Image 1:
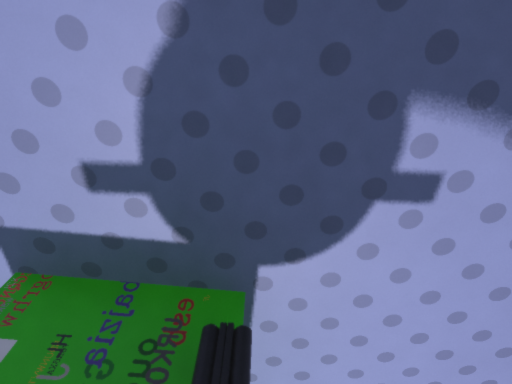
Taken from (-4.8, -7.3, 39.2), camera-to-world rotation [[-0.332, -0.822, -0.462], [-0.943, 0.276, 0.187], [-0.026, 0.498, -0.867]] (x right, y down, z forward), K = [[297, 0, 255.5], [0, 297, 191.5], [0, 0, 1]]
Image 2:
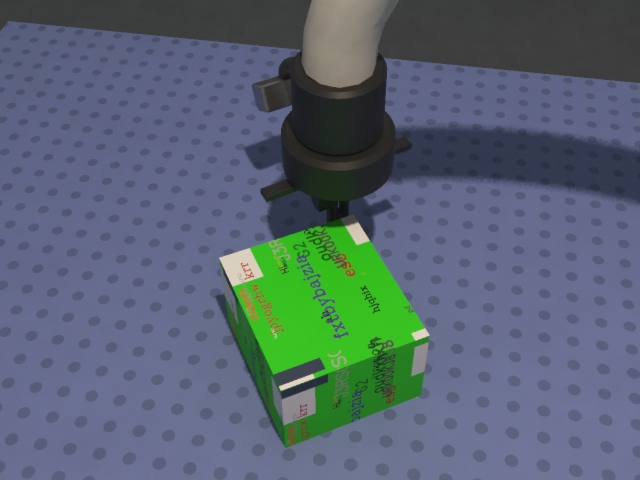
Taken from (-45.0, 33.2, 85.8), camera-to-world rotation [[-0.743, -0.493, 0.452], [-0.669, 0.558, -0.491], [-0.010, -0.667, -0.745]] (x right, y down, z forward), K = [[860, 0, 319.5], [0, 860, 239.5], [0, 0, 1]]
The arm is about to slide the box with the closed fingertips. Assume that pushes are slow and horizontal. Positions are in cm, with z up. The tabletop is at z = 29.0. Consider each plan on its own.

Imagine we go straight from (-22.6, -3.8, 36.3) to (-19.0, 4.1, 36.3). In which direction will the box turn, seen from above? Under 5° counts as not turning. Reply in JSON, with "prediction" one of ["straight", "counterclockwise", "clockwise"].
{"prediction": "straight"}

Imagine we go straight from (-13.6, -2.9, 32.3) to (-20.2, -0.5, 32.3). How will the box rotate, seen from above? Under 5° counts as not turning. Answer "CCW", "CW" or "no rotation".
CW

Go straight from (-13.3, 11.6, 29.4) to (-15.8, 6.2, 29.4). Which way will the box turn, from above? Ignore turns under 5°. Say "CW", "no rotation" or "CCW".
CW

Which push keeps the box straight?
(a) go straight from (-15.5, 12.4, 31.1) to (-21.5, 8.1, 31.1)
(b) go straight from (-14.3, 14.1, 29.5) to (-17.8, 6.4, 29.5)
(b)
